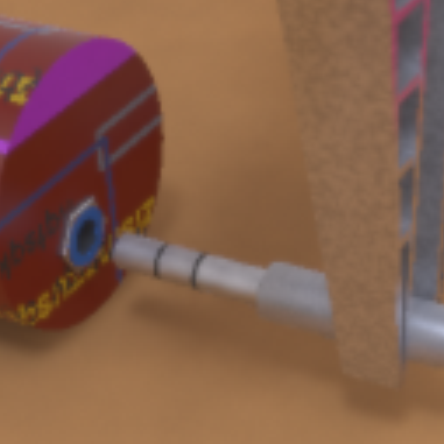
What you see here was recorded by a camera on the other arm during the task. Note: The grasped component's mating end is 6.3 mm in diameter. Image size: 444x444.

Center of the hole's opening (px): (86, 236)
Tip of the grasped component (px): (119, 249)
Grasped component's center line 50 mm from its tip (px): (382, 321)
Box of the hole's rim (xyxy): [75, 218, 96, 254]
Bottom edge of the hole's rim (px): (81, 254)
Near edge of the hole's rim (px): (77, 234)
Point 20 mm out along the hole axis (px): (183, 263)
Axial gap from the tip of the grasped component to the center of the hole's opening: 7.0 mm
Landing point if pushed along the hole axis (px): (85, 240)
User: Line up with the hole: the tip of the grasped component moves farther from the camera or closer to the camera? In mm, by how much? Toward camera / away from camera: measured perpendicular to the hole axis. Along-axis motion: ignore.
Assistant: Closer, 0.1 mm
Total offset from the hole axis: 0.6 mm
